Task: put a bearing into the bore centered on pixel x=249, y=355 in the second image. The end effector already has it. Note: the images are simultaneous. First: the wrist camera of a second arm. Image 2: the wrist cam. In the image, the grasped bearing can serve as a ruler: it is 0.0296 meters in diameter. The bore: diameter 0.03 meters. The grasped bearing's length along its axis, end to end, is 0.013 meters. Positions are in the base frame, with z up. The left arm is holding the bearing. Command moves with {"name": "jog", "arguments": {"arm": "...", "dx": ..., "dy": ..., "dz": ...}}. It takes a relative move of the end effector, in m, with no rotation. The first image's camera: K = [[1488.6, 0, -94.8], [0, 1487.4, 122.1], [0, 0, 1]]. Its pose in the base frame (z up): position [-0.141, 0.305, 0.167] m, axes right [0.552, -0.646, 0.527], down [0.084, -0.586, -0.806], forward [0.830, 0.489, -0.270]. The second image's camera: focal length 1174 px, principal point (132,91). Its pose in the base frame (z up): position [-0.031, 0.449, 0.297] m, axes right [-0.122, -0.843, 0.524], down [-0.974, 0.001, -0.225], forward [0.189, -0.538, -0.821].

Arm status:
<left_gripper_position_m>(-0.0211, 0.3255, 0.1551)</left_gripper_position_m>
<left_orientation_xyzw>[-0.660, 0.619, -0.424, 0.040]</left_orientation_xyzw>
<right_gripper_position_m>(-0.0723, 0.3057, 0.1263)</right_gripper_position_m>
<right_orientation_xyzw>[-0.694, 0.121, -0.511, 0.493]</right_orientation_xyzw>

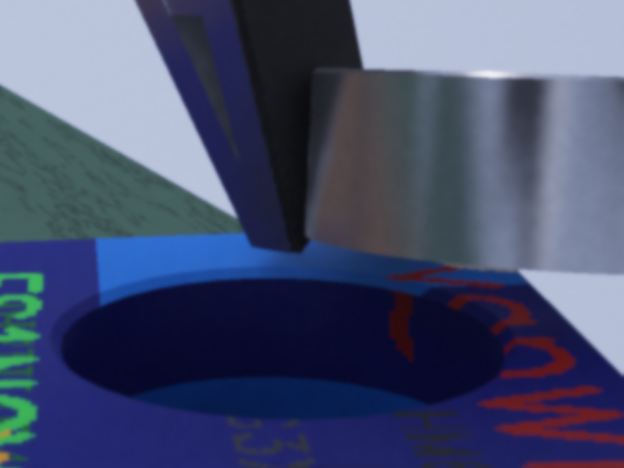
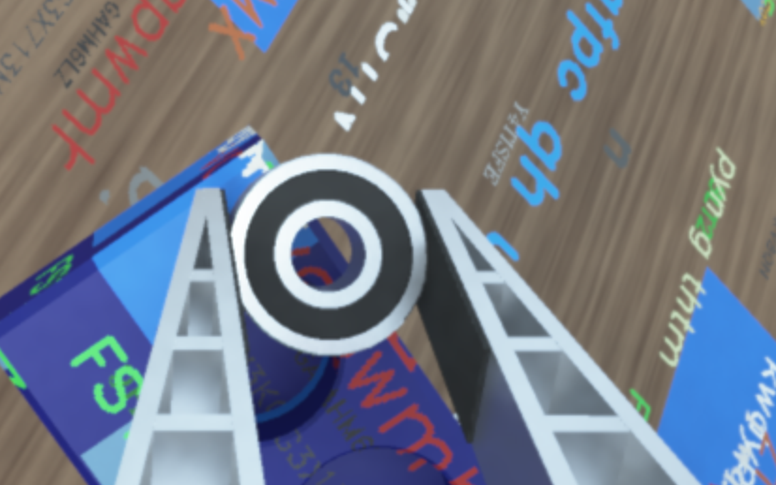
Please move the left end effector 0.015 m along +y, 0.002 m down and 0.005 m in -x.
{"name": "jog", "arguments": {"arm": "left", "dx": -0.0050, "dy": 0.0150, "dz": -0.0020}}

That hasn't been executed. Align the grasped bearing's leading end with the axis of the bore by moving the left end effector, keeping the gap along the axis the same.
{"name": "jog", "arguments": {"arm": "left", "dx": -0.0158, "dy": 0.0077, "dz": -0.0104}}
